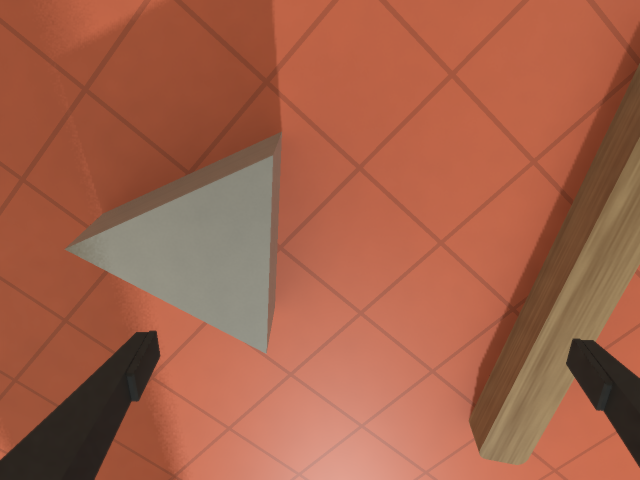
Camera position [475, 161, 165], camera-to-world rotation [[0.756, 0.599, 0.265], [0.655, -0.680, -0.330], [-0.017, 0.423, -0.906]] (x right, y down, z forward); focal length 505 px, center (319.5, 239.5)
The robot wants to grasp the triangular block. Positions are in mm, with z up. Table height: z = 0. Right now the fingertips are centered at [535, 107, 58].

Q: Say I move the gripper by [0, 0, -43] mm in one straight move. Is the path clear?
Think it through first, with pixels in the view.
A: Path of the gripper's tip: [362, 346] to [355, 268]
Height above the table: 58 mm to 15 mm
After 29 mm, a finger hits the triangular block at [183, 296].
Answer: No.

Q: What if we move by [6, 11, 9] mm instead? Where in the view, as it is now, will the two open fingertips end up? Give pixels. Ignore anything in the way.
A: [196, 351] and [639, 359]

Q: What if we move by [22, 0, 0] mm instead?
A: [226, 386] and [619, 394]

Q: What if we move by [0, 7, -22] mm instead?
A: [196, 281] and [556, 287]

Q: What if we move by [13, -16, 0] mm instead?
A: [166, 403] and [550, 410]

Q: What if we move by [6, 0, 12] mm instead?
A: [164, 389] and [605, 398]

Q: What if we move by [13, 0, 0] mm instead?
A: [199, 369] and [598, 376]

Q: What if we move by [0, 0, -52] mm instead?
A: [204, 253] and [505, 258]
